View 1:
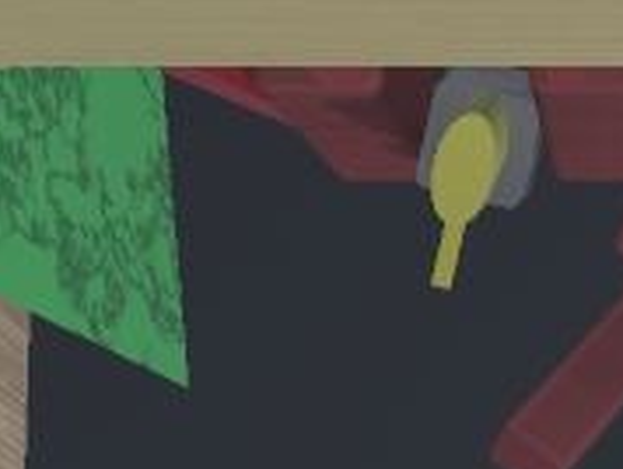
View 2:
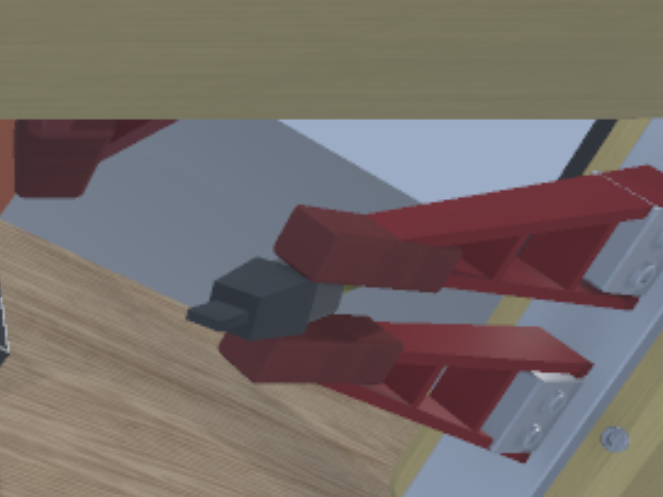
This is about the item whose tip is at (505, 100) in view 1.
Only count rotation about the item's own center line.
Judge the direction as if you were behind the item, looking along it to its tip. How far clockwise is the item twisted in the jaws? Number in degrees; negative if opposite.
14
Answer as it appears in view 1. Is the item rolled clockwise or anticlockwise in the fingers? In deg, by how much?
clockwise, 14 degrees
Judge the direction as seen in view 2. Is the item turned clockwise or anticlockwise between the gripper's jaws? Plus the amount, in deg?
anticlockwise, 14 degrees
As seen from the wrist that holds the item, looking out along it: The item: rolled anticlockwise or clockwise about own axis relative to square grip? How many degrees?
clockwise, 14 degrees
